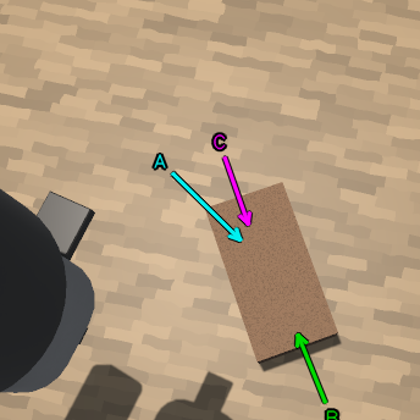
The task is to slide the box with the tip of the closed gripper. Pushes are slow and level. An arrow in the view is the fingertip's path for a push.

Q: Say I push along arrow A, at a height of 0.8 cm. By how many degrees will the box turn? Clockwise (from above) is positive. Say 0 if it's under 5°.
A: 0
